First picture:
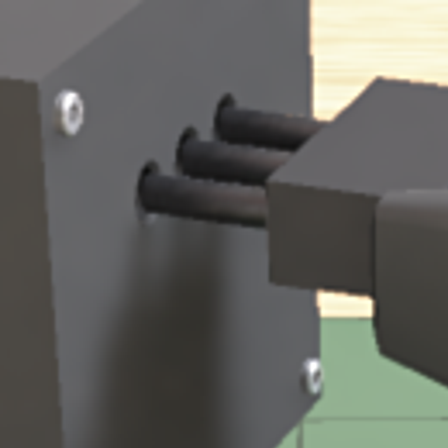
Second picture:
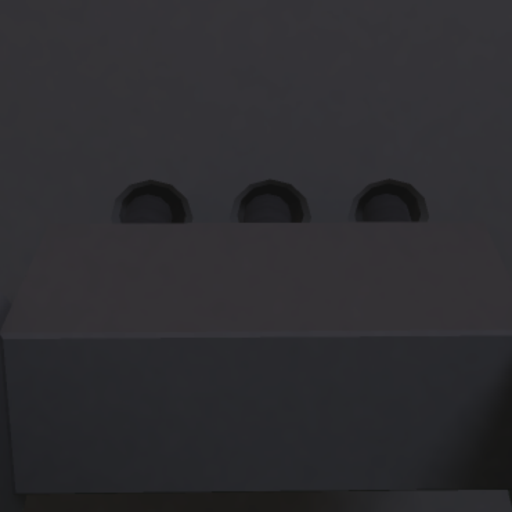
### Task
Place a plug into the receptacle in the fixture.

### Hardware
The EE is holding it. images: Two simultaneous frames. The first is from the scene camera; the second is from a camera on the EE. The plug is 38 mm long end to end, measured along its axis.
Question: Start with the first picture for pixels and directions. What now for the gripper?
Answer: It's lined up and straight, so slide it straight in.
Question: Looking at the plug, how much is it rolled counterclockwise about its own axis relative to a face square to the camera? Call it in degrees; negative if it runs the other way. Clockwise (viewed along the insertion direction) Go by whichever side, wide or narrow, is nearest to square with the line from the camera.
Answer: 23
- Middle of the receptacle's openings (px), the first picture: (187, 159)
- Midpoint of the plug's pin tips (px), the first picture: (187, 158)
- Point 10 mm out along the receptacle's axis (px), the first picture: (263, 169)
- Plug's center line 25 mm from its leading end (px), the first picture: (379, 184)
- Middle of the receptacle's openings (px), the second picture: (270, 217)
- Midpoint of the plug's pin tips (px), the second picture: (267, 216)
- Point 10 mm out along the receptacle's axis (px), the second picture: (270, 256)
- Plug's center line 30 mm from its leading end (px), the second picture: (268, 358)
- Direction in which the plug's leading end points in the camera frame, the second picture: [-0.02, -0.32, 0.95]
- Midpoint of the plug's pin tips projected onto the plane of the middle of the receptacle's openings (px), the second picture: (267, 215)
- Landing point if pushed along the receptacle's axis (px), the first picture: (186, 158)
